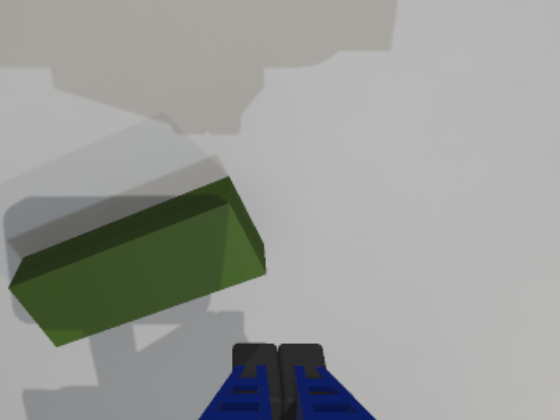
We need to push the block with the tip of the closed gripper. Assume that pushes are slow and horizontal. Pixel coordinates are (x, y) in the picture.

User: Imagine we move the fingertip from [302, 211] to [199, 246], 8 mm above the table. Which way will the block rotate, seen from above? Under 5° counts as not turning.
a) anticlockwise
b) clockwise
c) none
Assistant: c
